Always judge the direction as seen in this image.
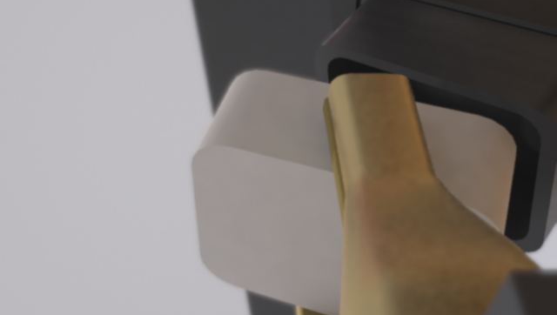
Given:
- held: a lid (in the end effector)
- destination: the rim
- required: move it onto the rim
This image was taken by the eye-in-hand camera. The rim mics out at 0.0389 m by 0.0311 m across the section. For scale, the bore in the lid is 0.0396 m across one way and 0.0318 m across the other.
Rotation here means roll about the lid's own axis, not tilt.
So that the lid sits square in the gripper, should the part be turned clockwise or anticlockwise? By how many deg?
4 deg clockwise
